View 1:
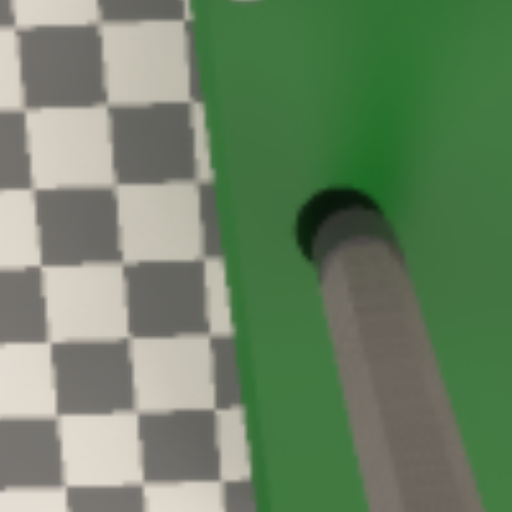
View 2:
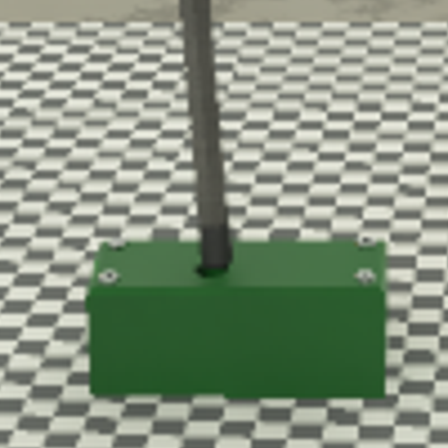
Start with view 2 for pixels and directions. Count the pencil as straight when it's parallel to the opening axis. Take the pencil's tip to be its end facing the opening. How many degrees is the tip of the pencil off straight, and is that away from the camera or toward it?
5°, toward the camera

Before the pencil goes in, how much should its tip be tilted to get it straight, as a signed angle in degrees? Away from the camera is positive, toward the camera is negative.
+5°

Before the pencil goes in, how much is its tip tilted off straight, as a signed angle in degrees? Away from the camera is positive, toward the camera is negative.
-5°

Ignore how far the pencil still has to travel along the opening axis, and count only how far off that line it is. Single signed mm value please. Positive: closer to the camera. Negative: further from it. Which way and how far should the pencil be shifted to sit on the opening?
1.1

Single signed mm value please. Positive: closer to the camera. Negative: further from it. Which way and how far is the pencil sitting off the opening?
-1.1

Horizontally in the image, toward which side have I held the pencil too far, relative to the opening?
The right.

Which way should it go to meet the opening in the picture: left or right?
Left

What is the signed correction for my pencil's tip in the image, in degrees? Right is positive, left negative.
-3°
